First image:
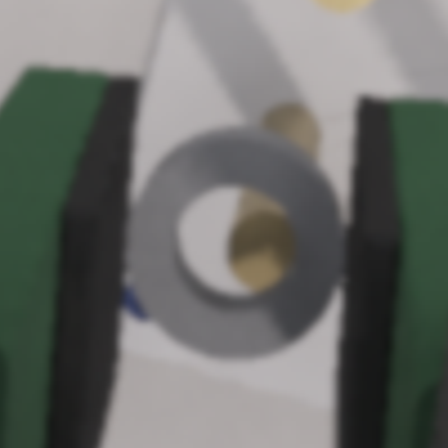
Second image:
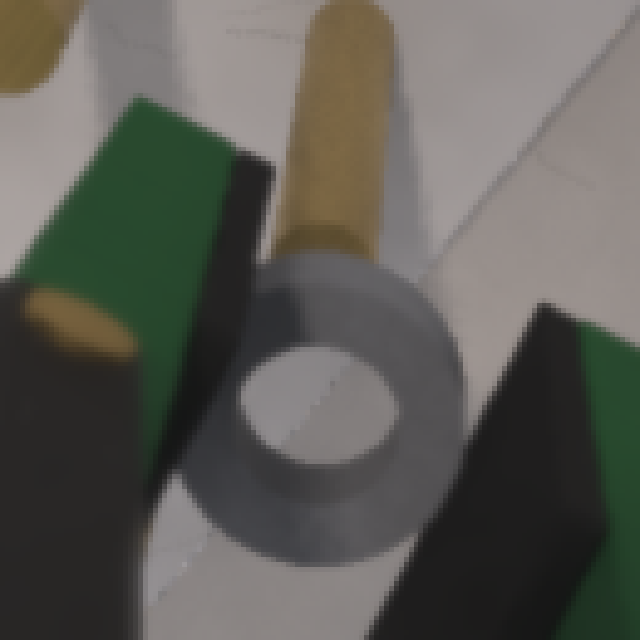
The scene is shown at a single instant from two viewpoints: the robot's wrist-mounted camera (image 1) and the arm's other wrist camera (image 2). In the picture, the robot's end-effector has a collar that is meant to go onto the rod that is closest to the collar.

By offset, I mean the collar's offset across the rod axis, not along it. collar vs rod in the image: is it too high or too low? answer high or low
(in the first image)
high
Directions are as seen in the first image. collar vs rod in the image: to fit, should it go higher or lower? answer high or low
low
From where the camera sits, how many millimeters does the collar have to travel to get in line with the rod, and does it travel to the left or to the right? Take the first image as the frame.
1.7 mm, to the right
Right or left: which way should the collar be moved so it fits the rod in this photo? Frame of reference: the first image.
right
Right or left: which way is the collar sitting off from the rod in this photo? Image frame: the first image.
left
